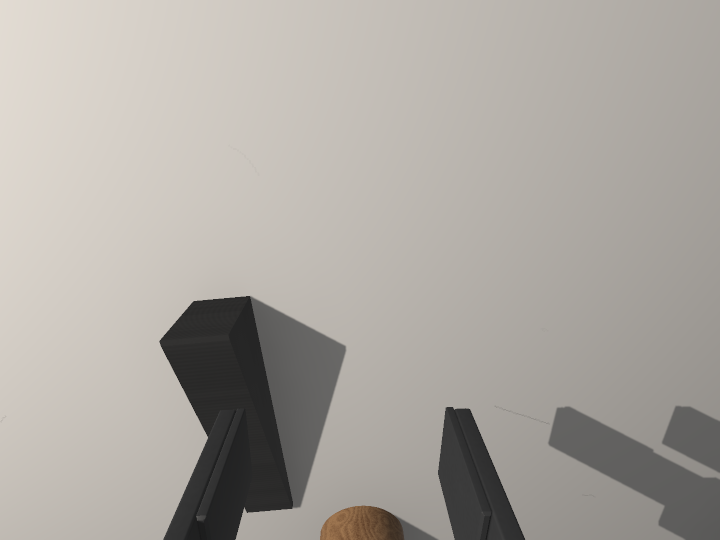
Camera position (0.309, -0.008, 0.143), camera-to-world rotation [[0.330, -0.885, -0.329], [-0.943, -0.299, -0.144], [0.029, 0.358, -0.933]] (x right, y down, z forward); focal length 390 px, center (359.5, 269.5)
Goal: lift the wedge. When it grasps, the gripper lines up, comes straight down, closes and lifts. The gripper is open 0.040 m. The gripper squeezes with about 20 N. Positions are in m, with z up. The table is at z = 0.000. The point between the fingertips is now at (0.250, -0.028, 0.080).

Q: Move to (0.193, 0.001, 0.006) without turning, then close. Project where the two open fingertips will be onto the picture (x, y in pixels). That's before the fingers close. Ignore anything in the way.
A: (191, 390) and (286, 389)

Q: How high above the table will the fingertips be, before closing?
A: 0.006 m

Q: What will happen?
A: It's held firmly, and lifts cleanly.

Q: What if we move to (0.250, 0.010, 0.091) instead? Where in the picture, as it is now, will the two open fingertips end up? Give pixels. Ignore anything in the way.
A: (9, 440) and (251, 438)

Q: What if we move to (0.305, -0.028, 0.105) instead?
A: (319, 235) and (707, 238)

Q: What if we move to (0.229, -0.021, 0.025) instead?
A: (254, 363) and (367, 362)

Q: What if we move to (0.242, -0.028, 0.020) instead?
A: (284, 328) and (395, 328)

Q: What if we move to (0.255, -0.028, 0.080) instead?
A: (255, 424) and (450, 423)

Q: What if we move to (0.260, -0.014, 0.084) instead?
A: (182, 400) and (399, 398)

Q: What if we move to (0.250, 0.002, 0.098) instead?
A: (29, 487) and (292, 484)
